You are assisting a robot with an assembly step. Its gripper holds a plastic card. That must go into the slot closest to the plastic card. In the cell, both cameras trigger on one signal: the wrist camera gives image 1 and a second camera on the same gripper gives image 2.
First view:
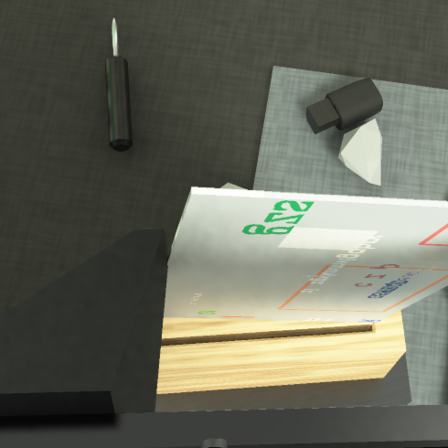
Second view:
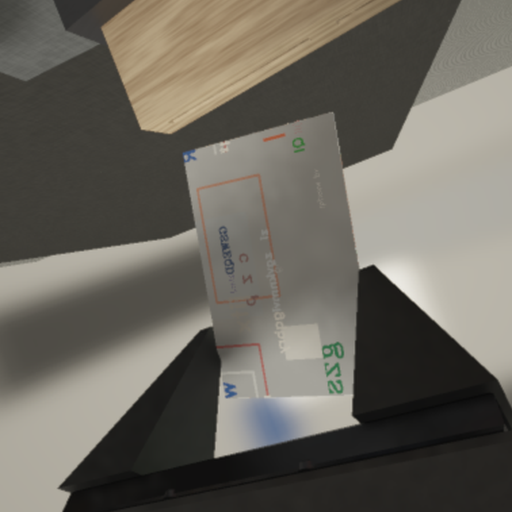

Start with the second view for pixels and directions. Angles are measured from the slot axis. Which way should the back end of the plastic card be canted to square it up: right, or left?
It should be canted right.
